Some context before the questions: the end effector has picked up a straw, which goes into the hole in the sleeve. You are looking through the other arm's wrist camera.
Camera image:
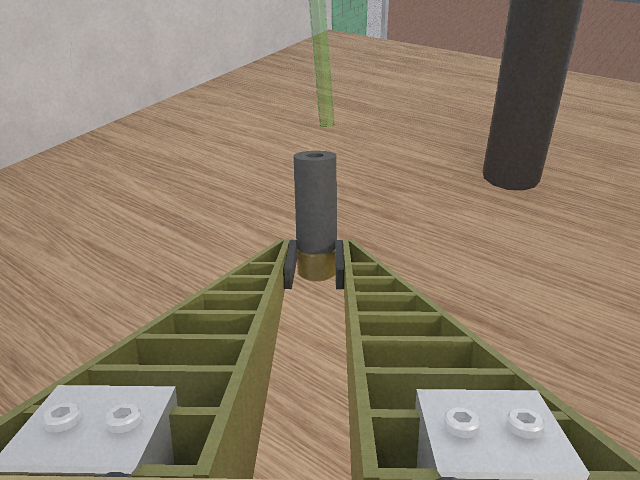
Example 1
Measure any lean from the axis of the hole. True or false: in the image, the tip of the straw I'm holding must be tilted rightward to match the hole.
False
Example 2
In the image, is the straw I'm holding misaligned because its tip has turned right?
Yes
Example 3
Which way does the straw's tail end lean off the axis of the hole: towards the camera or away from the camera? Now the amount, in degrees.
0.2° away
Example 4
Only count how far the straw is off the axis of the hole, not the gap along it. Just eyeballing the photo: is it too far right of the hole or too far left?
It's too far right.
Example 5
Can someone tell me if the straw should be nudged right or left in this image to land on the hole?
It should be nudged left.
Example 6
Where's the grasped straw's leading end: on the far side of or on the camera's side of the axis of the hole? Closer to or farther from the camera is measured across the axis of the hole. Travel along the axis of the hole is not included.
far side
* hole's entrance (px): x=315, y=155
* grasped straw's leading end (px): x=327, y=125
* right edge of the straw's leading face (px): x=334, y=124
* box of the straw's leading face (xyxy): [319, 123, 334, 126]
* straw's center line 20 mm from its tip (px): x=321, y=60
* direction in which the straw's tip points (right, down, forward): [0.09, 0.92, 0.37]
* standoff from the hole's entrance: 8.0 mm
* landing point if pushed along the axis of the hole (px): x=327, y=150
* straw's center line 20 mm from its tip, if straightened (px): x=326, y=60
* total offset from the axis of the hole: 8.4 mm
